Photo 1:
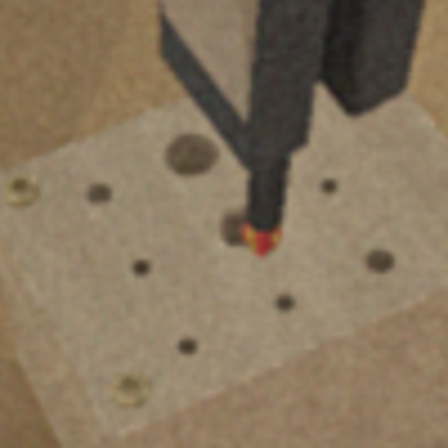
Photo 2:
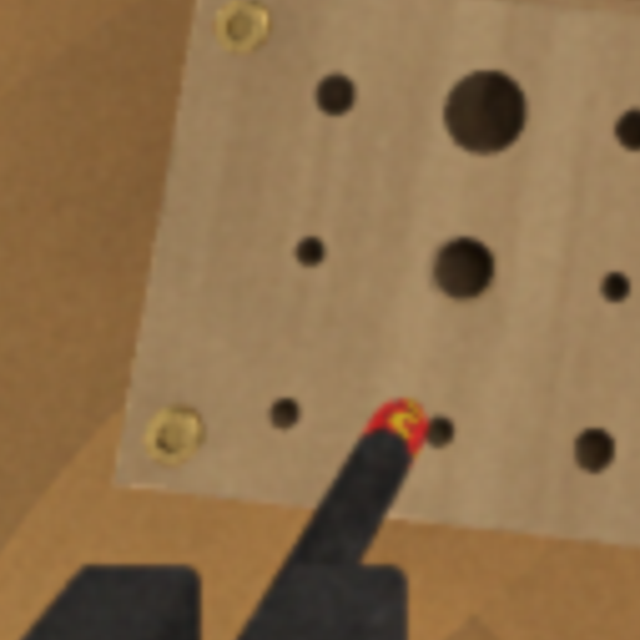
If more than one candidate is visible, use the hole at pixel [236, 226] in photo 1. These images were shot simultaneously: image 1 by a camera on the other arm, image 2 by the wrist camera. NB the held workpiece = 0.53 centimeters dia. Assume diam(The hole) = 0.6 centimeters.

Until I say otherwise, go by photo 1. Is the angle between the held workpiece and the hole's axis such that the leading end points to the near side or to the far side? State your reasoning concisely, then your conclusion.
If it were straight, the held workpiece would be seen about 36° from end-on
It's seen about 27° from end-on
Its rear end leans 36 - 27 = 9° to the near side, so its leading end points to the far side
So: Far side
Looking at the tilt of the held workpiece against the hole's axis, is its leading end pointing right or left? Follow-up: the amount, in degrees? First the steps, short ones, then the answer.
Leading end at x=260, y=247
20 mm back along its center line: x=268, y=176
If it were straight, that would be at x=254, y=157
The difference has a component of 12.2 px right
At about 7.71 px/mm, that's 12.2 / 7.71 = 1.6 mm
Its rear end leans asin(1.6 / 20) = 5° that way, so its leading end points left
So: Left, 5°
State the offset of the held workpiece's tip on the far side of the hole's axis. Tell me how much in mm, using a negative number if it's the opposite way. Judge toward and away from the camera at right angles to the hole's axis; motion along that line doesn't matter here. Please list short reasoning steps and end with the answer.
Photo 1: leading end at x=260, y=247, hole at x=236, y=226
Photo 2: leading end at x=407, y=414, hole at x=462, y=269
Let g be the gap along the axis, d the offset away from photo 1's camera, and s the offset to the right in photo 1
s ≈ 3.2 mm
In photo 1 it looks -3.1 mm out along the axis: 0.59 g + 0.8 d - 0.01 s = -3.1
In photo 2 it looks 11.4 mm out along the axis: 0.24 g - 0.91 d - 0.34 s = 11.4
Solving: g = 9.9 mm, d = -11.1 mm
So: -11.1
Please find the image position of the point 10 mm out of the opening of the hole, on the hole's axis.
x=233, y=184
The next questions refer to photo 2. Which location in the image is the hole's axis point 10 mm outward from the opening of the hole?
x=441, y=287
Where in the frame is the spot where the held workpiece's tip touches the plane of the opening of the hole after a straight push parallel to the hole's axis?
x=430, y=389
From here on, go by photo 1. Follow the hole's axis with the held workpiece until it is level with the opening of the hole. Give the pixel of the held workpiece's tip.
x=263, y=287
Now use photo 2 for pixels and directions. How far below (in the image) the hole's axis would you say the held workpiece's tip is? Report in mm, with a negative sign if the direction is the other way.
11.3
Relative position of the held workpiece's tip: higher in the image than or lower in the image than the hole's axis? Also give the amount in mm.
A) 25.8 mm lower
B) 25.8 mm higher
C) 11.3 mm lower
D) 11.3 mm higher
C
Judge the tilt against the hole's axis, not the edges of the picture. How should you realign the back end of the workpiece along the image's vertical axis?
Tilt it up
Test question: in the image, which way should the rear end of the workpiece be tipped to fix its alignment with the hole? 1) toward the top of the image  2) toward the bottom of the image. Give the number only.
1
